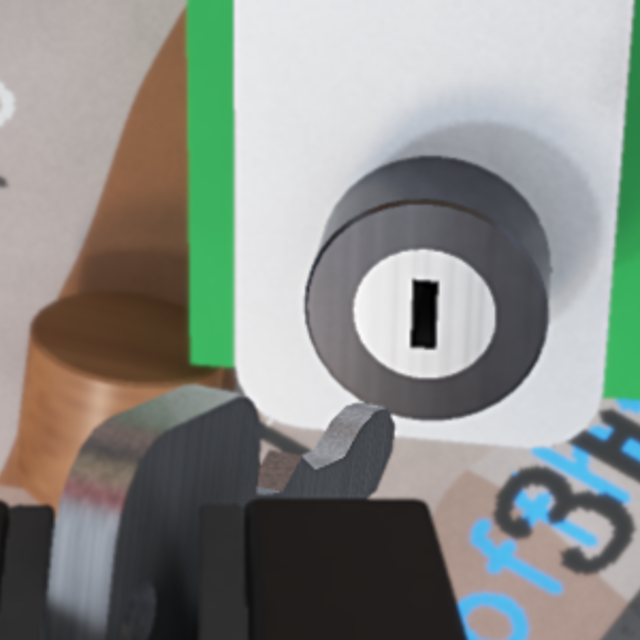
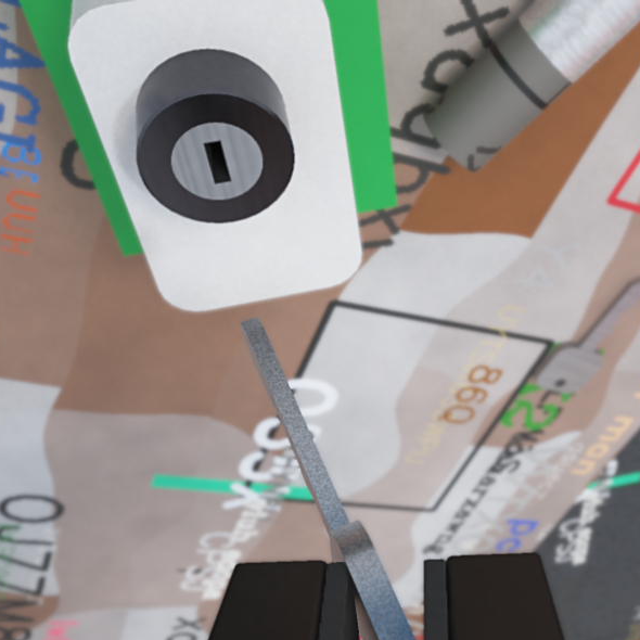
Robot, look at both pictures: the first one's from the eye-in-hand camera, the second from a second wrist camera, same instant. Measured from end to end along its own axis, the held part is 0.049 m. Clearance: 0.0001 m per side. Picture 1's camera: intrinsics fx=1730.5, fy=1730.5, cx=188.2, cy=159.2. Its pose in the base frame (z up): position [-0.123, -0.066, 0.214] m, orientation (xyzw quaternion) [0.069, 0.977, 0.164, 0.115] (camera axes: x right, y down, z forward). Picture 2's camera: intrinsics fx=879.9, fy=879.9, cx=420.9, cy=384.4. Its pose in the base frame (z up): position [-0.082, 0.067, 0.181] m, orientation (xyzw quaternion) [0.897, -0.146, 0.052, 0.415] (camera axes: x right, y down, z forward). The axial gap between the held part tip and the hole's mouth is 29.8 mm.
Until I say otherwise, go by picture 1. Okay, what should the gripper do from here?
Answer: Swing the held part's rear end 14.1° right and 14.2° away from the camera, pivoting on its tip. Turn it 2.1° counterclockwise, as seen from its rear end. Shift the held part 2 mm right and 4 mm away from the camera. Then guide it straight in.
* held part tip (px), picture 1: [380, 435]
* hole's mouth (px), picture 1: [424, 314]
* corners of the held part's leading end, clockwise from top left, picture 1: [367, 419], [395, 424], [392, 451], [364, 445]
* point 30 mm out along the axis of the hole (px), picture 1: [392, 483]
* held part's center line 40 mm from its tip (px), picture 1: [153, 585]
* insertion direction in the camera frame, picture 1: [0.20, -0.34, 0.92]
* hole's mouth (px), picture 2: [217, 162]
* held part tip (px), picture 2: [249, 323]
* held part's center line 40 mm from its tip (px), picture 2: [380, 625]
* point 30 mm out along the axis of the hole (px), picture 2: [233, 304]
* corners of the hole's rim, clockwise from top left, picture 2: [203, 142], [220, 139], [231, 181], [214, 184]
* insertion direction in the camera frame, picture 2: [-0.21, -0.73, 0.65]
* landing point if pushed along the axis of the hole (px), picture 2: [231, 183]
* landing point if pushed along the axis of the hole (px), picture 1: [413, 274]
